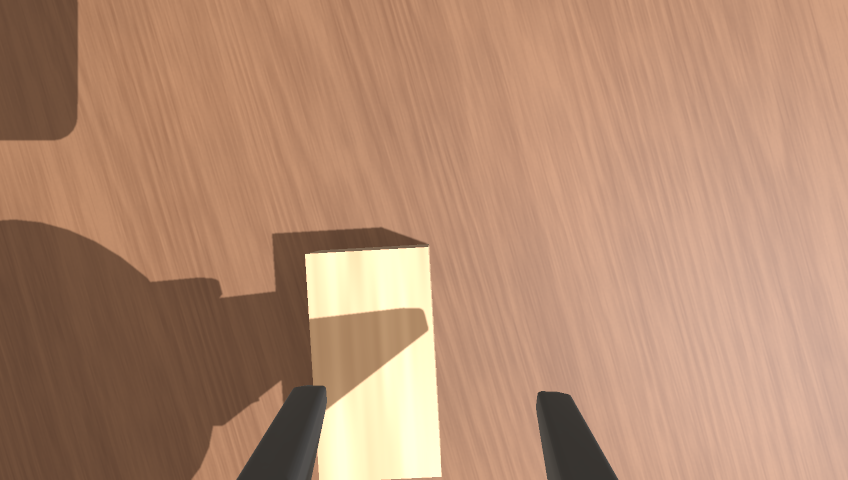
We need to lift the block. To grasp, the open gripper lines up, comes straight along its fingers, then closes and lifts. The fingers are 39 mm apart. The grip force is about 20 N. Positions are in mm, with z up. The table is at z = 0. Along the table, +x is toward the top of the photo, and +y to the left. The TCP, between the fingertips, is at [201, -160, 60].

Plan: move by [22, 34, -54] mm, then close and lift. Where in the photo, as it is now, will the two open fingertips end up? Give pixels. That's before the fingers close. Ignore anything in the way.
[238, 260] and [379, 263]

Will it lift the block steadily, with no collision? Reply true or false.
false

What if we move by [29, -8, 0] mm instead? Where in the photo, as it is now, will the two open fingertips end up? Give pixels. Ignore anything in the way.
[367, 239] and [579, 244]

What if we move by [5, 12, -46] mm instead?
[312, 327] and [461, 330]

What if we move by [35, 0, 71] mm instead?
[134, 175] and [720, 186]

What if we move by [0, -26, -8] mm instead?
[464, 384] and [661, 389]

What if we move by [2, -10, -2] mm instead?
[379, 383] and [587, 388]

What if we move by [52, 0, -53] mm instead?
[360, 150] and [504, 153]

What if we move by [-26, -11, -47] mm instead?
[399, 442] and [547, 446]

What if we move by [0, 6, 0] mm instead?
[296, 394] and [506, 400]
